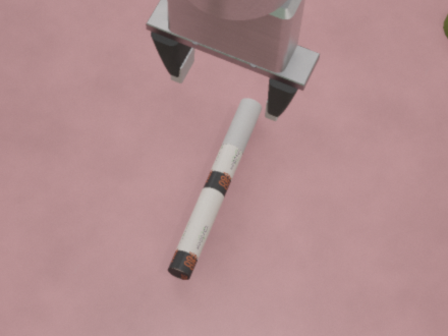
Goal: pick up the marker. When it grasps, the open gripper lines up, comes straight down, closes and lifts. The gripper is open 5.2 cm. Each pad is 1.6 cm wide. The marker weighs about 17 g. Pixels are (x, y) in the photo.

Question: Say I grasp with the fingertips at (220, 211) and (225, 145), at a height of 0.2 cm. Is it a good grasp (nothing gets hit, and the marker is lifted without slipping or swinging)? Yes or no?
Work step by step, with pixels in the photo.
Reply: Way in: a finger hits the marker at (236, 135).
Answer: No
